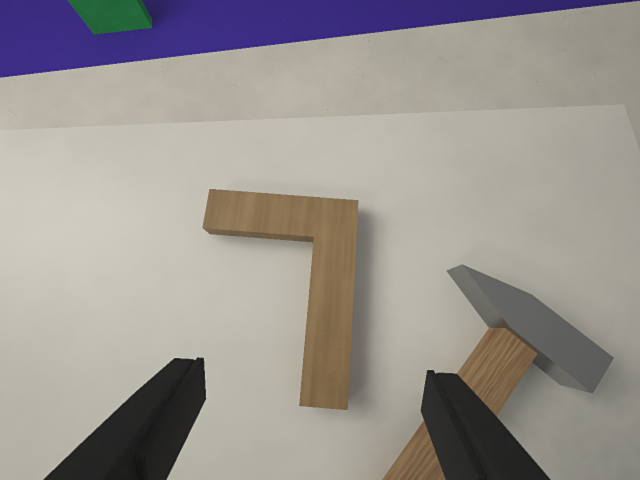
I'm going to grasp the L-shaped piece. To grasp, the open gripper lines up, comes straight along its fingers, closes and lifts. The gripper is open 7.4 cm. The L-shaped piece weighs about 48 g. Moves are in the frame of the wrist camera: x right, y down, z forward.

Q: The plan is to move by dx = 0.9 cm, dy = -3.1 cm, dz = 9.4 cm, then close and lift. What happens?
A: It's held firmly, and lifts cleanly.
